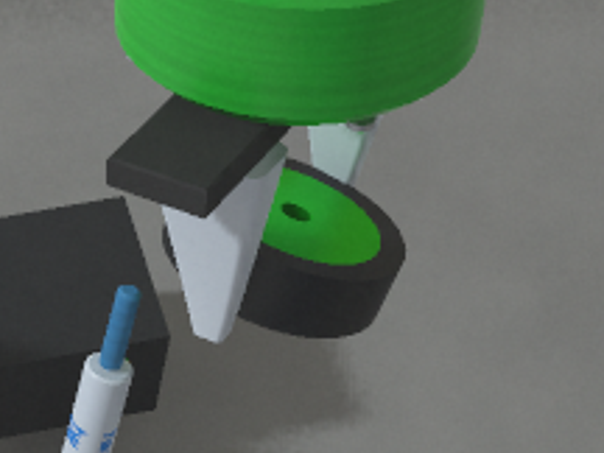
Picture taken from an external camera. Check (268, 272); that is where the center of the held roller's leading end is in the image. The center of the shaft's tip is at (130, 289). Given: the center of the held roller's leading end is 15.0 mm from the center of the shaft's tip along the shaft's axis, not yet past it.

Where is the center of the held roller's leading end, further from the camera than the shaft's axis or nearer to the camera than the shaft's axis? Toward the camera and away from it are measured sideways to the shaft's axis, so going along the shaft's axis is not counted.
nearer
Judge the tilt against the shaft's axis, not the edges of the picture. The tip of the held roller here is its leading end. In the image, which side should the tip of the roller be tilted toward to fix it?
Right
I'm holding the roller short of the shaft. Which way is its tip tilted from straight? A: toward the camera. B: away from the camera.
A
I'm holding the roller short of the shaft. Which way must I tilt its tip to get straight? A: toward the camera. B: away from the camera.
B
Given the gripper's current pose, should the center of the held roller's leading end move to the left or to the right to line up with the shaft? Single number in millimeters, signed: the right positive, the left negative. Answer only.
-24.4
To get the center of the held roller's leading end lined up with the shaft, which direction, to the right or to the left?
left
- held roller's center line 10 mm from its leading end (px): (288, 228)
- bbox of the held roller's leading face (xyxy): [160, 208, 376, 341]
